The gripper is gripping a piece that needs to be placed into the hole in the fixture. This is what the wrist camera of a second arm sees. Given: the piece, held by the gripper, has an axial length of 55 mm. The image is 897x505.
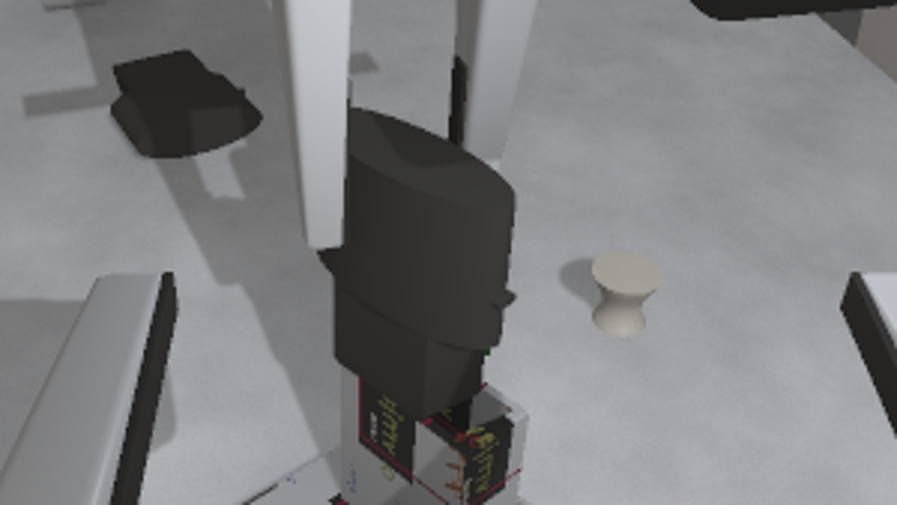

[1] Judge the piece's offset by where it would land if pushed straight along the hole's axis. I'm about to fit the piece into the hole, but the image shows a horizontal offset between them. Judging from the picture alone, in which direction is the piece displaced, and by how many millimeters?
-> Left, 7 mm.
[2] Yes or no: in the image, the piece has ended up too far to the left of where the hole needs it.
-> Yes
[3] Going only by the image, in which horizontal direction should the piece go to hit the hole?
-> Rightward
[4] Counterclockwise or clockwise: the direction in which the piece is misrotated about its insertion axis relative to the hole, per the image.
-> counterclockwise
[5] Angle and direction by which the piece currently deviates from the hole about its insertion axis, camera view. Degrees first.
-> 3° counterclockwise
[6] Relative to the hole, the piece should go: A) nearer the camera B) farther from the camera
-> A
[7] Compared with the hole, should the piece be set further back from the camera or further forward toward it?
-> Further forward
